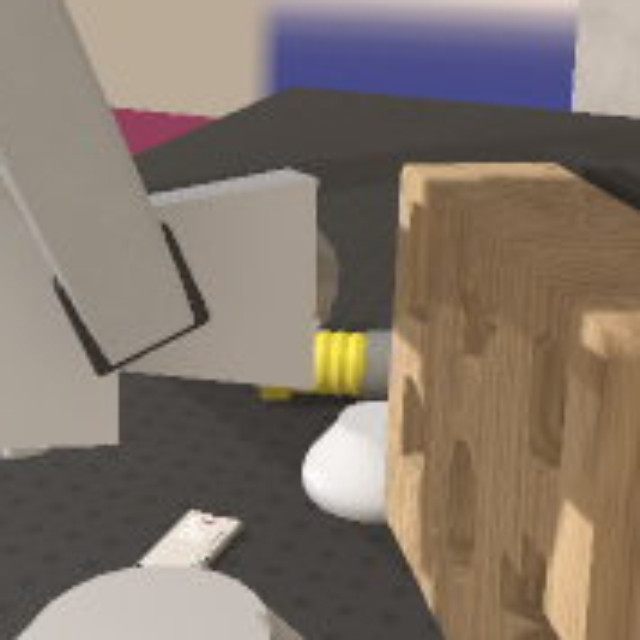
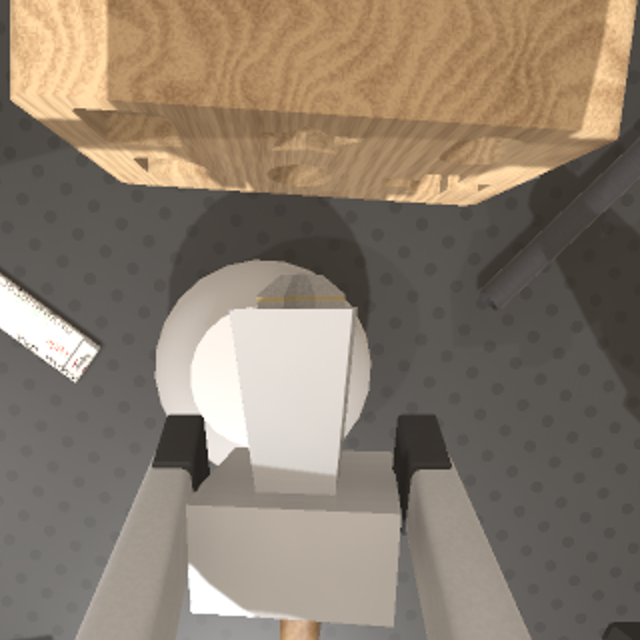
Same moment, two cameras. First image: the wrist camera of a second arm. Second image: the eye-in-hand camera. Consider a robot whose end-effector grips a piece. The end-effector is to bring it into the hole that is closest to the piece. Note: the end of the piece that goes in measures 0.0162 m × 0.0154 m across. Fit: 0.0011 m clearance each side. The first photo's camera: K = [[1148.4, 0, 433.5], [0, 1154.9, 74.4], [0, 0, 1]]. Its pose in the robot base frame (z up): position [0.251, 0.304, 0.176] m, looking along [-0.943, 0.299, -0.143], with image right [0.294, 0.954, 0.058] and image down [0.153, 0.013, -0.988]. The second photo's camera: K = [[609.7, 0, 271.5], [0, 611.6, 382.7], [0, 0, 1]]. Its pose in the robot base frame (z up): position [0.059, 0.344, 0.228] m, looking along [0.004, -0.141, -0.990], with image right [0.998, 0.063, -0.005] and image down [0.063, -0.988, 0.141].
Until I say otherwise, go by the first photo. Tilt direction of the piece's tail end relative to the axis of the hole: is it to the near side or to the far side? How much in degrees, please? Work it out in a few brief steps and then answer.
If it were straight, the piece would be seen about 78° from end-on
It's seen about 73° from end-on
Its tail end leans 78 - 73 = 5° to the near side, so its tip points to the far side
Answer: near side, 5°
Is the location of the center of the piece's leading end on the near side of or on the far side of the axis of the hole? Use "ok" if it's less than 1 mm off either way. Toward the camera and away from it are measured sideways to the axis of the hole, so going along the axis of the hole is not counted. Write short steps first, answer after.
The first photo: tip at (334,272), hole at (473,325)
The second photo: tip at (301,275), hole at (306,141)
Let g be the gap along the axis, d the offset away from the first photo's camera, and s the offset downward in the first photo
s ≈ -10.2 mm
In the first photo it looks 23.5 mm out along the axis: 0.95 g + 0.33 d + 0.01 s = 23.5
In the second photo it looks 0.7 mm across the axis (right is positive): -0.95 d + 0.31 s = 0.7
Solving: g = 26.3 mm, d = -4.1 mm
Answer: near side
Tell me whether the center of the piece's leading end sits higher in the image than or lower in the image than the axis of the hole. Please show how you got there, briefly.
Tip at (334,272), hole at (473,325)
Gap along the axis ≈ 26.3 mm
Pushed straight in, it lands at (477,266)
Its miss has a component of 58.0 px toward the top of the picture
Scale that way ≈ 5.66 px/mm
Offset = 58.0 / 5.66 = 10.2 mm
Answer: higher
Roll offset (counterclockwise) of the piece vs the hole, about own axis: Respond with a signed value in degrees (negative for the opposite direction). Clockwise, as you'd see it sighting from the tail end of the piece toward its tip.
9
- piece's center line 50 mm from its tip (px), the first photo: (28,287)
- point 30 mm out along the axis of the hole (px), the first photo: (310,334)
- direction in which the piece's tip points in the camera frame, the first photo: [0.93, 0.01, 0.37]
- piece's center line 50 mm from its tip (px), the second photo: (302,534)
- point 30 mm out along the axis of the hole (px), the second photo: (296,294)
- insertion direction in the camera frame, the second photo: [0.06, -0.99, -0.14]
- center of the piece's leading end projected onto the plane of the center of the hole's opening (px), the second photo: (311,125)
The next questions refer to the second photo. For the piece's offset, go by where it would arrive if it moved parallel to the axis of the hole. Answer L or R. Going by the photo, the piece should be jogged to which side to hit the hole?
L
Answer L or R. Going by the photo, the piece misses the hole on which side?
R
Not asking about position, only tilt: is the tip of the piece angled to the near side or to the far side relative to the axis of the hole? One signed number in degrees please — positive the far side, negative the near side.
1
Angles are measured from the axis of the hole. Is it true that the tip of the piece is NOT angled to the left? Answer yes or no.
no
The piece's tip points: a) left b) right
a
